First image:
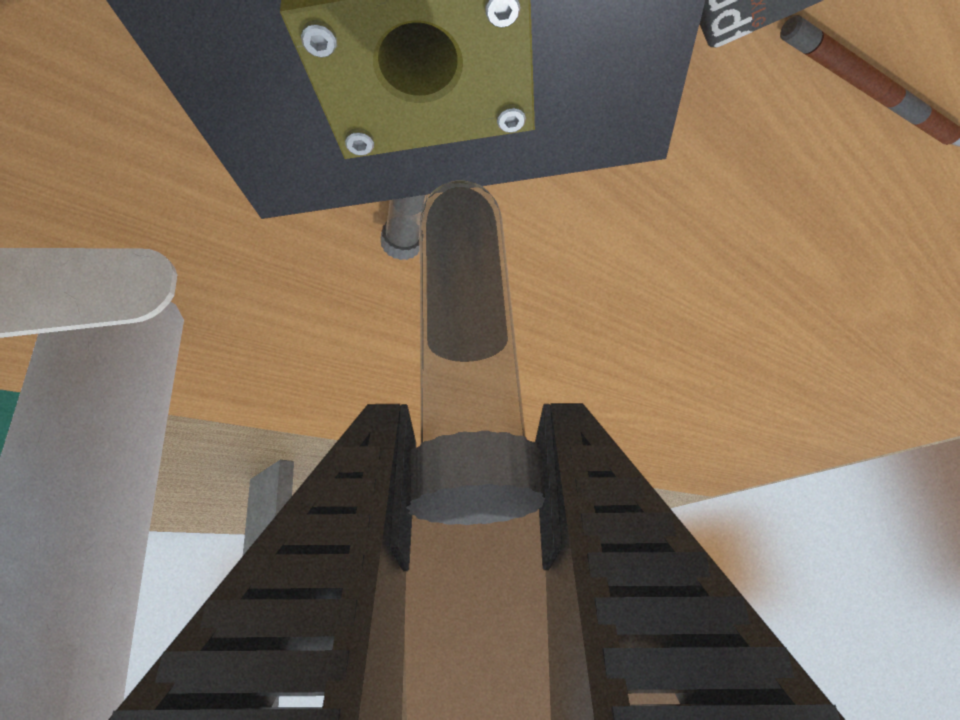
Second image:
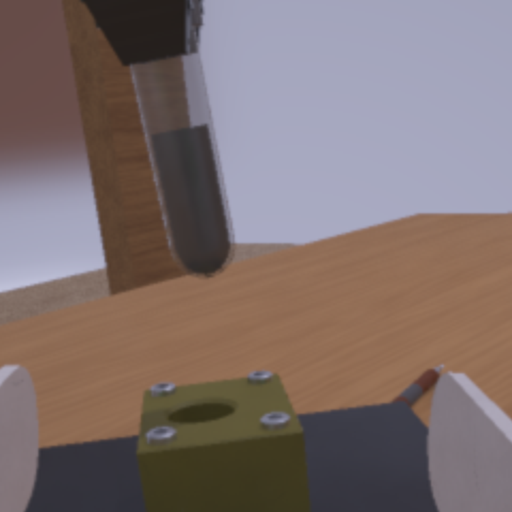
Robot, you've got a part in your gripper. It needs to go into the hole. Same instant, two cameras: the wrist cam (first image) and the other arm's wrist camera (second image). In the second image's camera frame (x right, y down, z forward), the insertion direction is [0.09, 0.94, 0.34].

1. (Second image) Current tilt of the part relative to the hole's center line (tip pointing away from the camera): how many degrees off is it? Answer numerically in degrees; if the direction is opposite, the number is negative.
+1
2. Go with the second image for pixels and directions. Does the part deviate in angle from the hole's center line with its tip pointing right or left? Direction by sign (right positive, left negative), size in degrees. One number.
+5
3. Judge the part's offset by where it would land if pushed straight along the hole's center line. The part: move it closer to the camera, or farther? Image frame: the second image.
Closer
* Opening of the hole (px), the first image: [418, 64]
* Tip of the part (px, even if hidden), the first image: [459, 194]
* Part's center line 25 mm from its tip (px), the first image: [465, 299]
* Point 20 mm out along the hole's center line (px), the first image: [422, 133]
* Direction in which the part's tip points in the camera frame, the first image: [-0.06, -0.86, 0.51]
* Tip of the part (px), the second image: [209, 276]
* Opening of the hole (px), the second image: [201, 410]
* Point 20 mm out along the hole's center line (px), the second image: [190, 329]
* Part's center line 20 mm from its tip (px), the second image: [191, 190]
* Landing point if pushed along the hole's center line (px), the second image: [224, 400]
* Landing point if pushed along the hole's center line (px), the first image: [449, 85]
